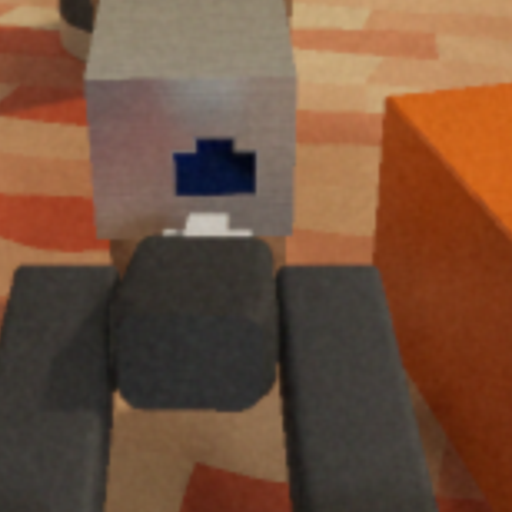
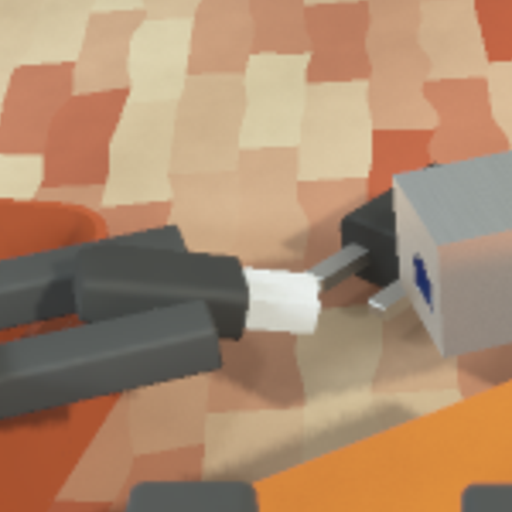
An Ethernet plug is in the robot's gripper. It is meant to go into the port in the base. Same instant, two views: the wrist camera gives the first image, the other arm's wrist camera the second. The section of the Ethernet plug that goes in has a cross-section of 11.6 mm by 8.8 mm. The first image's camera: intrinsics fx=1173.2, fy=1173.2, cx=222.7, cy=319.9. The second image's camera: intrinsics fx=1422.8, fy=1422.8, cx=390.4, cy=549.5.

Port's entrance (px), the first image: (215, 173)
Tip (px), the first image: (207, 254)
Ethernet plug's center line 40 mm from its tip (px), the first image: (193, 342)
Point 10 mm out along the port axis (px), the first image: (216, 205)
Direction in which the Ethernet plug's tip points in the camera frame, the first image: [0.02, -0.28, 0.96]
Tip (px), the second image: (311, 304)
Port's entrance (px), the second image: (423, 283)
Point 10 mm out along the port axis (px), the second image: (376, 293)
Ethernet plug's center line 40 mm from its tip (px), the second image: (114, 287)
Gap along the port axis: 23.5 mm
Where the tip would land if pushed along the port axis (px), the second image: (421, 280)
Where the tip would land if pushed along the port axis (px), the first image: (206, 174)
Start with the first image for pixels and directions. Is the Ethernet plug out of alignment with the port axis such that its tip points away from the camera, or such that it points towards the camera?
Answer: Away
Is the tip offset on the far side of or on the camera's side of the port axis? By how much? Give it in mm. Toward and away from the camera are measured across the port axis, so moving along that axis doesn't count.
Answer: 0.0 mm
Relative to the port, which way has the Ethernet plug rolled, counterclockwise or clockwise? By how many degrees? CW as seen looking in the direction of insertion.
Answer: Clockwise, 1°
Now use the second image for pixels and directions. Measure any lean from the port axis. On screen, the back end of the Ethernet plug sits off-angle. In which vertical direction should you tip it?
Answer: Down
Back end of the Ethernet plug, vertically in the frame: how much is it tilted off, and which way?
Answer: 16°, up
